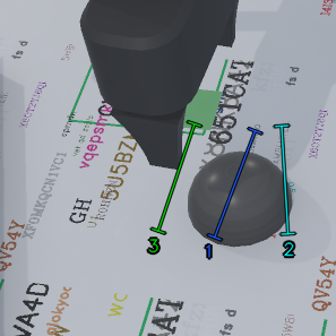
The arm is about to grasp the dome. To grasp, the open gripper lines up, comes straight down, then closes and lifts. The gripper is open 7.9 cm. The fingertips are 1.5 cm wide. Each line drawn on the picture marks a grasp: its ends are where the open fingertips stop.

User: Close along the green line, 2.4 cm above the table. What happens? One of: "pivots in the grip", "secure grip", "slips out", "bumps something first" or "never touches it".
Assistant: never touches it
